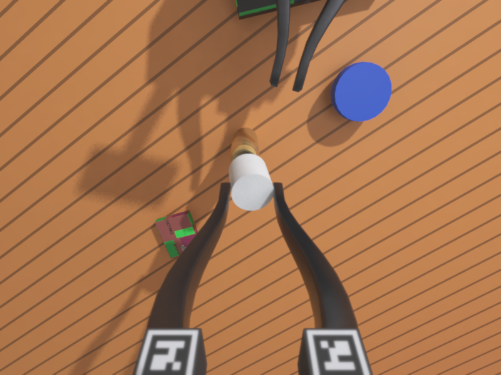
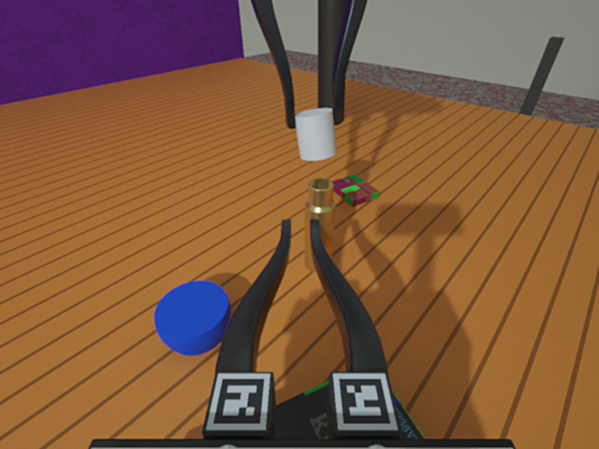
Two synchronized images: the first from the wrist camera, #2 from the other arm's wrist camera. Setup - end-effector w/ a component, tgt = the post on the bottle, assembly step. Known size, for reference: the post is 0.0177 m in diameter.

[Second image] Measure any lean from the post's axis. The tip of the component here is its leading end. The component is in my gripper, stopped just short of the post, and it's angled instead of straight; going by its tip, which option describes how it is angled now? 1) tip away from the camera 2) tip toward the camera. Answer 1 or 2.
2

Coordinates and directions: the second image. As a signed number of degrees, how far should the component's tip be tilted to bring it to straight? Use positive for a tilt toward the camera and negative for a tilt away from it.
-8°

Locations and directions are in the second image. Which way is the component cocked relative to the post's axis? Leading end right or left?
Right
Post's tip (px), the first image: (244, 161)
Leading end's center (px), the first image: (247, 170)
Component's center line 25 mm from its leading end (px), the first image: (252, 191)
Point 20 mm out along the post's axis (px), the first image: (243, 169)
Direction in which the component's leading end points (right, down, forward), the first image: [-0.11, -0.51, 0.85]
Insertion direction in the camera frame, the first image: [-0.01, -0.34, 0.94]
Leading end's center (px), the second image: (318, 154)
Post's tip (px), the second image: (320, 183)
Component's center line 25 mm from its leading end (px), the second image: (313, 115)
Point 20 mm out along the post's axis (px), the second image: (321, 157)
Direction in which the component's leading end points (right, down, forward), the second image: [0.15, 0.87, 0.47]
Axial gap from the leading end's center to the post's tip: 22 mm
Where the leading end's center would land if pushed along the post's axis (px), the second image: (317, 184)
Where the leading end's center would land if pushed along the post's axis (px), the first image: (247, 161)
